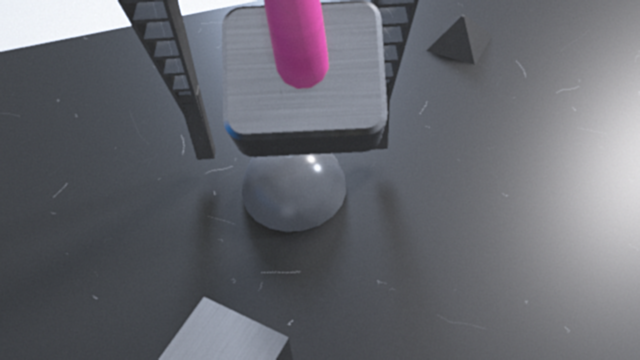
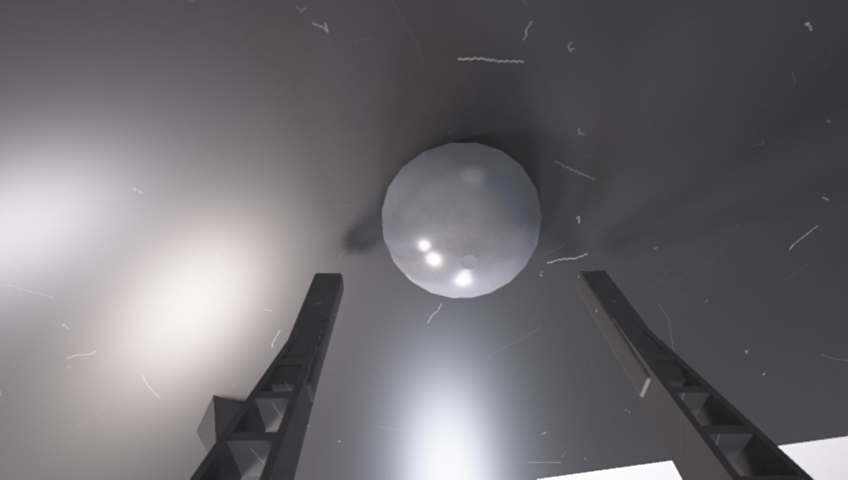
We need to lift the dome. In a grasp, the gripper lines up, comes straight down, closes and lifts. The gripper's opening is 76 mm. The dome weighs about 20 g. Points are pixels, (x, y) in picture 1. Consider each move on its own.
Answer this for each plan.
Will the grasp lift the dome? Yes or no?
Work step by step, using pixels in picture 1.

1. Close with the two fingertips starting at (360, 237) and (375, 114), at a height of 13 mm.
Way in: clear.
Between the pads: nothing. They close 13 mm to the side of it.
Answer: No

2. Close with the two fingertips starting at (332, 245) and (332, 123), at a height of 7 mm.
Way in: clear.
The fingers overlap it by 12 mm from their tips.
They meet a corner or a slope.
That's too steep for friction to hold.
Answer: No
